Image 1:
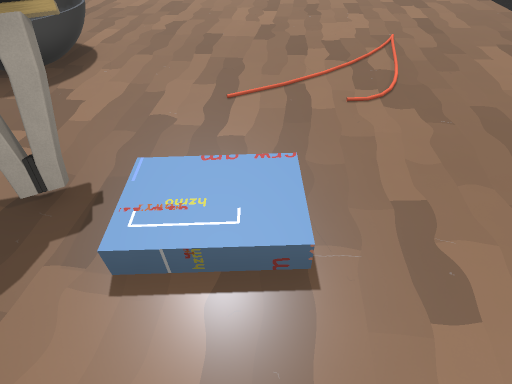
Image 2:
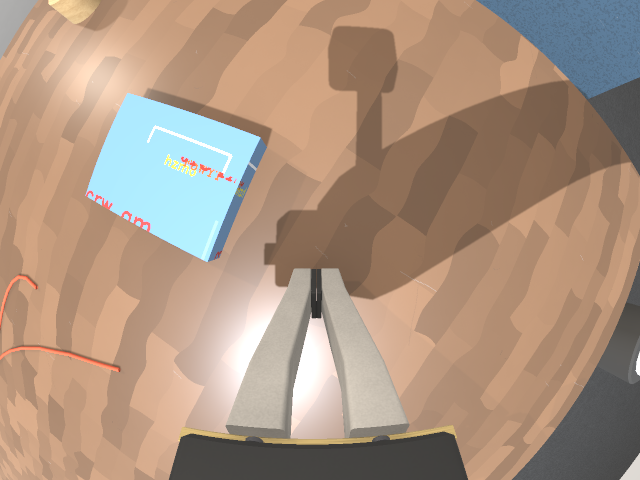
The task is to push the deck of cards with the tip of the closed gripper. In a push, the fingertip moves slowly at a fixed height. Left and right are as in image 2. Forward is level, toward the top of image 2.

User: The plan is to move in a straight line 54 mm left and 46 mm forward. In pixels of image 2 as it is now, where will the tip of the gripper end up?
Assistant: (219, 198)

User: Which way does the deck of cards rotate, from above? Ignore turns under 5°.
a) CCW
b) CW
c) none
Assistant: c

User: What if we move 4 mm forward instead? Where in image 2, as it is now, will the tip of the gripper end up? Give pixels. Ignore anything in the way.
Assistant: (316, 274)
